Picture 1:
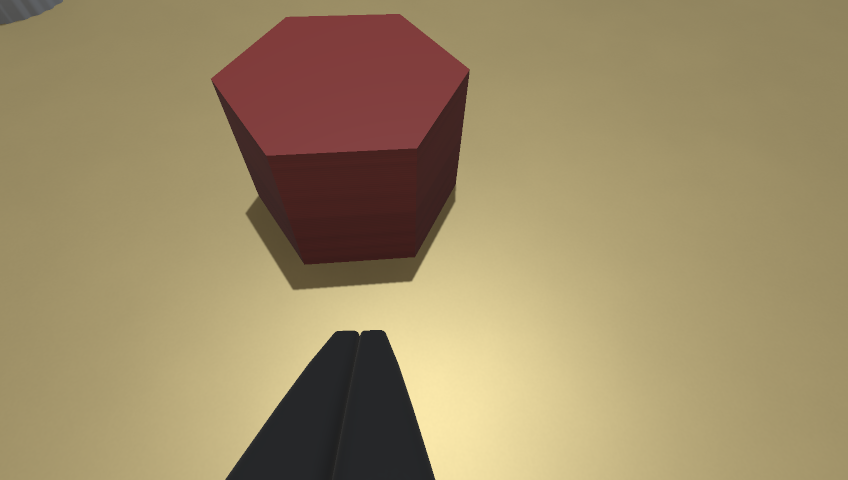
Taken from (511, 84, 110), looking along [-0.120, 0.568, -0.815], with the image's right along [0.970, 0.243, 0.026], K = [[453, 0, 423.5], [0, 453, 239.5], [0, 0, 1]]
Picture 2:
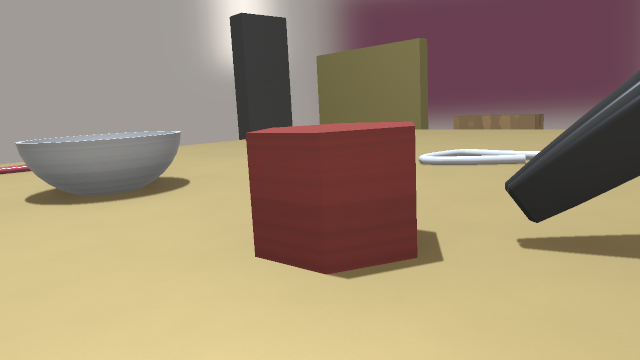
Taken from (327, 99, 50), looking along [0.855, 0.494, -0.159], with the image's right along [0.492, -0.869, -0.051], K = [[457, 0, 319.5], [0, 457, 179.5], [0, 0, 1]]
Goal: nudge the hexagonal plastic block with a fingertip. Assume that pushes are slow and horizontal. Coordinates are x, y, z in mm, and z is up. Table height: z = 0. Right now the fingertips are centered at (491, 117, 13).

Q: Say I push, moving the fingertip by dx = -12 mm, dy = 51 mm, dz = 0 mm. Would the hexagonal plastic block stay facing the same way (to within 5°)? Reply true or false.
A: false

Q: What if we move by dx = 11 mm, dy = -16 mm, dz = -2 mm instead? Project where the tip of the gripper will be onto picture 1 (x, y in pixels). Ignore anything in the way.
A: (388, 446)

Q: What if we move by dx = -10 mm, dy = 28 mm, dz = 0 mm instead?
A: (359, 245)
